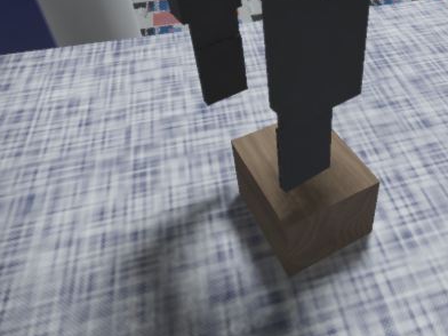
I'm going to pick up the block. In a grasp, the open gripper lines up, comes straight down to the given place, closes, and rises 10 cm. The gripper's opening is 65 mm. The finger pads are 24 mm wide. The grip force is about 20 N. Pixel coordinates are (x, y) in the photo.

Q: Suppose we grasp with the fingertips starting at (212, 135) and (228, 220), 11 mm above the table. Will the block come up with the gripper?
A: No.
